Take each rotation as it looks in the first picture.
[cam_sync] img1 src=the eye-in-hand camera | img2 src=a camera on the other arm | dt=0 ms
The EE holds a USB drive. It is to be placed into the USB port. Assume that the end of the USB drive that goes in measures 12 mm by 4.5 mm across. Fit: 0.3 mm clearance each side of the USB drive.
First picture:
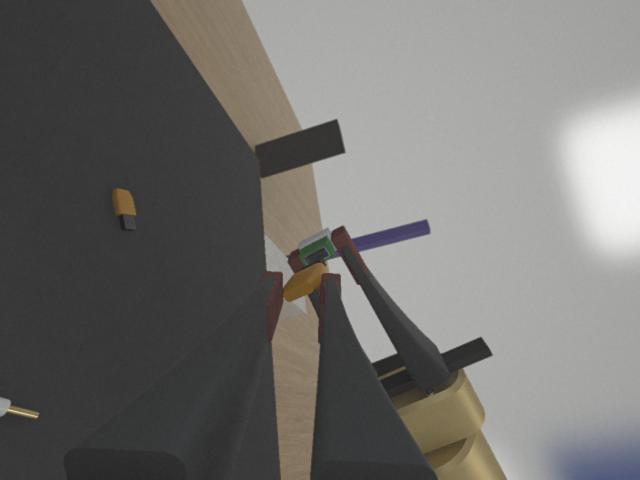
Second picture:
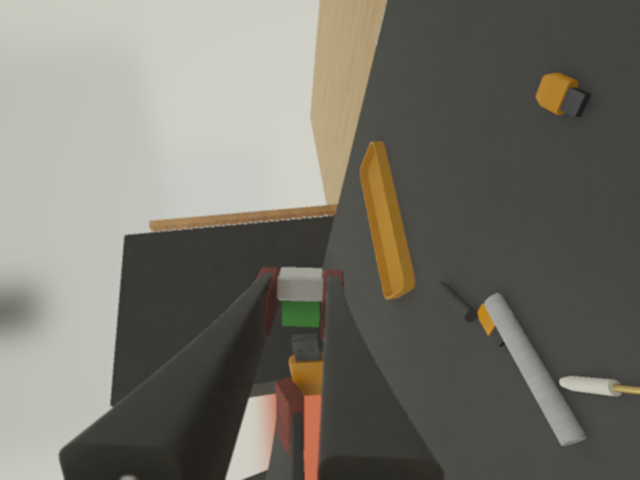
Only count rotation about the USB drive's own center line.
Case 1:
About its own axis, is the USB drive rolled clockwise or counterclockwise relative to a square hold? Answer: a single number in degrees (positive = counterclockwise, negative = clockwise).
+30
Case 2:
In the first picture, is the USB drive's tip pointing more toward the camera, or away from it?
away
